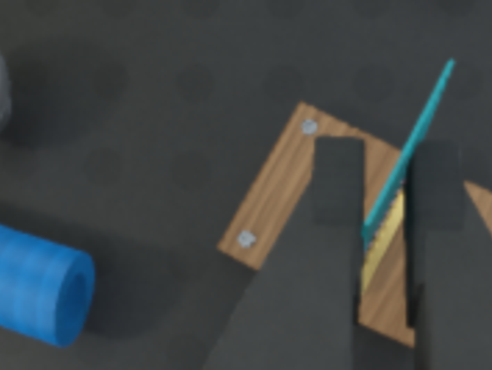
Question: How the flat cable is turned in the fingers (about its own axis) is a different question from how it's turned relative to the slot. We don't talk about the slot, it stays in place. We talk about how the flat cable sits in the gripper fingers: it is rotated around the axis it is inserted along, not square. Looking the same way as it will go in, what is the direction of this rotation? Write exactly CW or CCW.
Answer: CW
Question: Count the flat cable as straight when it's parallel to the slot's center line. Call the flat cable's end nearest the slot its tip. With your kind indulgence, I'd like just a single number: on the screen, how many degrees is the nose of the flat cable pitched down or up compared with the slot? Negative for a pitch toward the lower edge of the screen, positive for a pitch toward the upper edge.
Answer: -3°
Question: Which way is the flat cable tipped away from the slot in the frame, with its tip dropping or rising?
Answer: dropping
